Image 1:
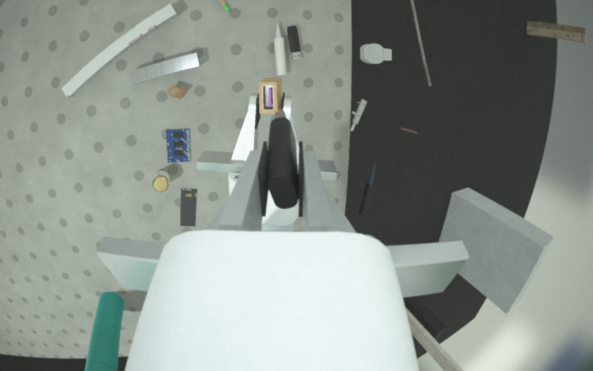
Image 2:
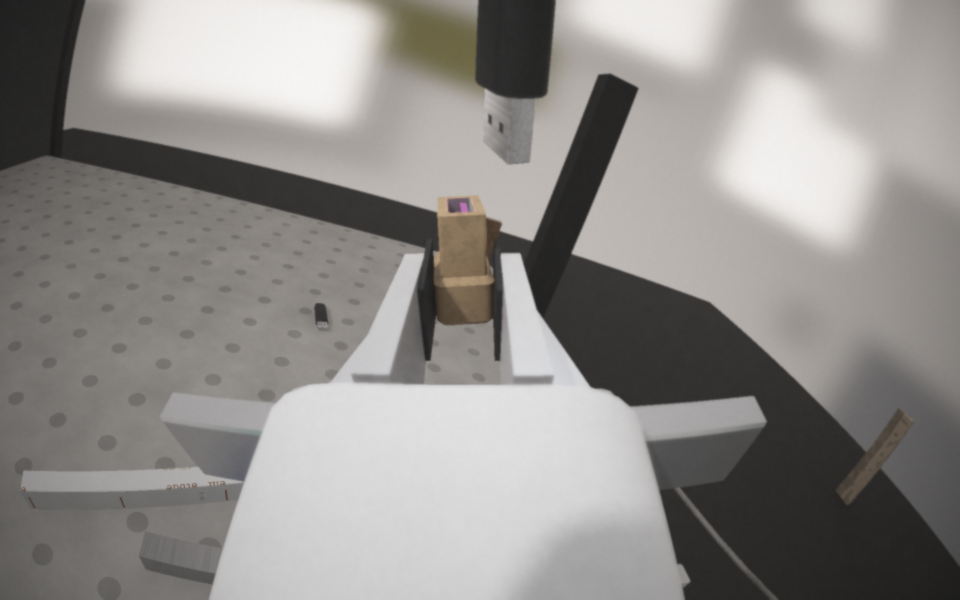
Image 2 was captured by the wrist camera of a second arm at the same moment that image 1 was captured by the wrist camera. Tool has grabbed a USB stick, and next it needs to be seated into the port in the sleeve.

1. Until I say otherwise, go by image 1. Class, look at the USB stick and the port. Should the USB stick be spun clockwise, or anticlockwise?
clockwise
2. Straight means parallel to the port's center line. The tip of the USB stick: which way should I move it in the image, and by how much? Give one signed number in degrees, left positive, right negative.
-1.8°
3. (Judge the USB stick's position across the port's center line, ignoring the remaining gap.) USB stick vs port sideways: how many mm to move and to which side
8.0 mm, left
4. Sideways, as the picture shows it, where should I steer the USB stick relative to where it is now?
Further left
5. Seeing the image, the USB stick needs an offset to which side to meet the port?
The left
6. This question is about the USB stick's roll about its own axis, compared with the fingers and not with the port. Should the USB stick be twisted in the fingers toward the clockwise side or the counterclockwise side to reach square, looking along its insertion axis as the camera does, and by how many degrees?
the clockwise side, 14.5 degrees
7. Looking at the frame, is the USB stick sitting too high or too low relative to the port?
Too low
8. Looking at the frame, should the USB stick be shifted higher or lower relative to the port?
Higher
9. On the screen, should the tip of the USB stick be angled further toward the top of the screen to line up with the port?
No
